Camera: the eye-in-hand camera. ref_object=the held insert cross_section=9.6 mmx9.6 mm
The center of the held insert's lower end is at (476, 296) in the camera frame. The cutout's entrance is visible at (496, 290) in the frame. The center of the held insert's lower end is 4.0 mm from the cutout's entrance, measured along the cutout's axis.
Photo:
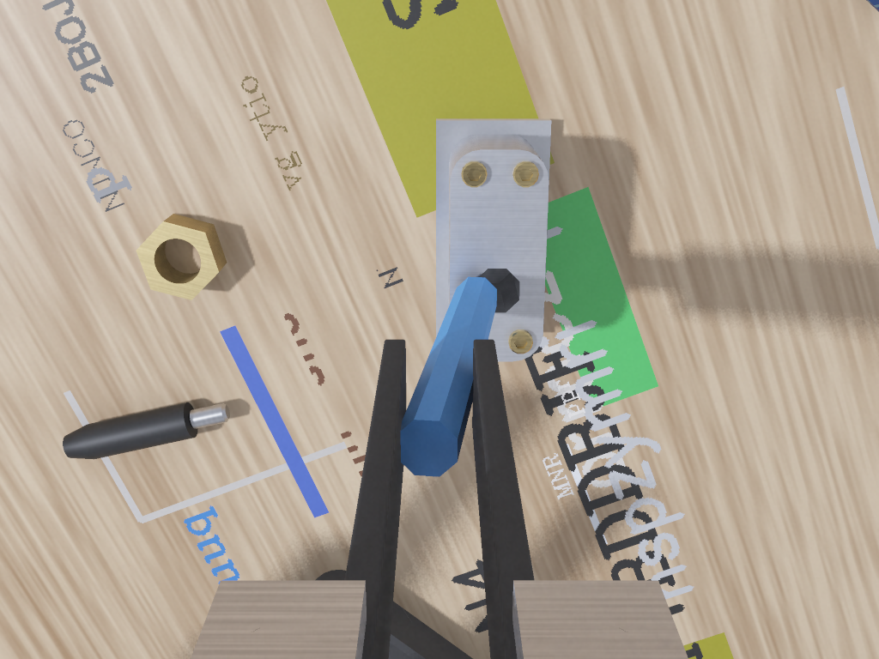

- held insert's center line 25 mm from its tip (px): (465, 331)
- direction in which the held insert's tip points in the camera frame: [0.13, -0.33, 0.94]
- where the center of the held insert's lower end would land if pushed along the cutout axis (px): (475, 291)
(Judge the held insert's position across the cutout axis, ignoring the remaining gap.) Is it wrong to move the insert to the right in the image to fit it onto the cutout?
No
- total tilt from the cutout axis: 8 deg
